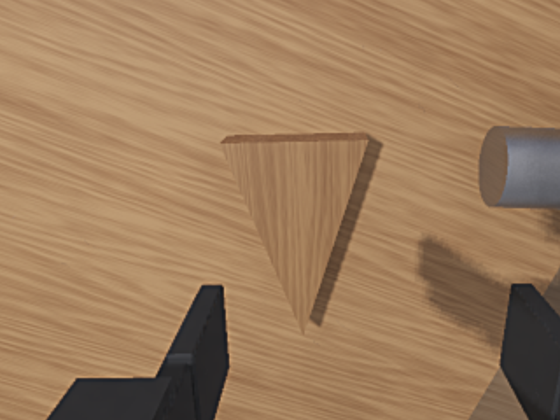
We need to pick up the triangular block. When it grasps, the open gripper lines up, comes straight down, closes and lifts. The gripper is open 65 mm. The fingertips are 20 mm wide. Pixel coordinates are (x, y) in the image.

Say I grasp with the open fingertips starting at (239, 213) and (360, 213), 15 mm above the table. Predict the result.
It's held firmly, and lifts cleanly.
